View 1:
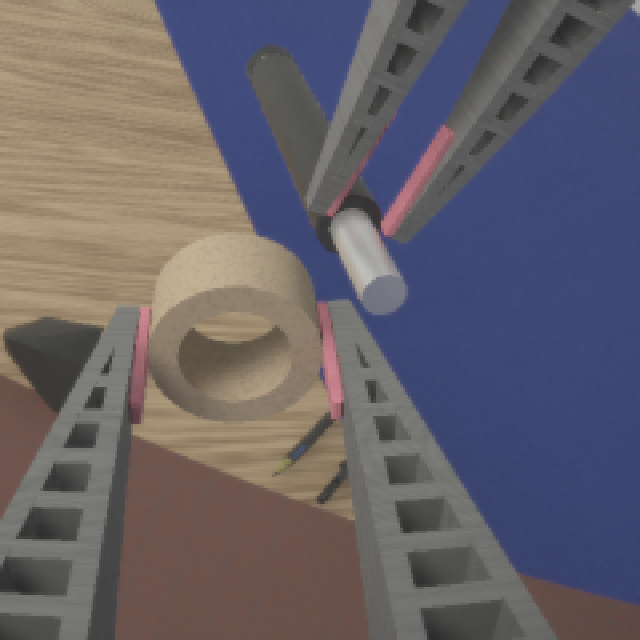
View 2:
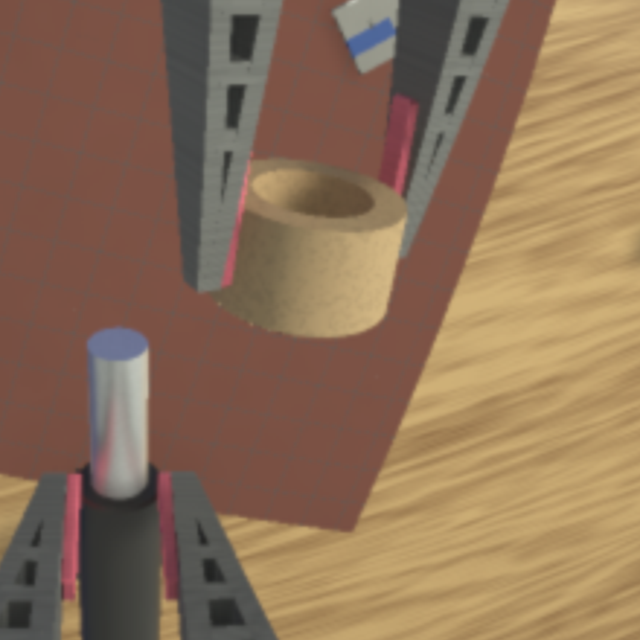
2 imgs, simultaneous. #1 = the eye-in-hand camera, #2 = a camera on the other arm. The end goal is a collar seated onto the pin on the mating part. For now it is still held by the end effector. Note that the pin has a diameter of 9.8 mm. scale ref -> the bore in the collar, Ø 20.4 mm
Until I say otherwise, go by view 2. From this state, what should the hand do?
Swing the collar's rear end 6 degrees left and 4 degrees towards the camera, pivoting on its leading end. Move the collar 29.0 mm left and 12.9 mm towards the camera. Then push it straight on.
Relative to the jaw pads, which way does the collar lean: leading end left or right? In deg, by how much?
0 degrees
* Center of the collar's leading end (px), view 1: (233, 301)
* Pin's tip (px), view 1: (384, 295)
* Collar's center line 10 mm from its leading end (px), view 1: (234, 331)
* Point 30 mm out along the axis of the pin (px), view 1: (428, 384)
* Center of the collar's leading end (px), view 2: (295, 292)
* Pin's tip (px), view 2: (117, 344)
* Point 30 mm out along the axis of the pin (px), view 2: (115, 174)
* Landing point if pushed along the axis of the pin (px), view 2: (294, 309)
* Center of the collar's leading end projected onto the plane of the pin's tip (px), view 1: (231, 292)
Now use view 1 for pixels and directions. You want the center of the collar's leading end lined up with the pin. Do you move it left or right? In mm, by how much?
28.5 mm right
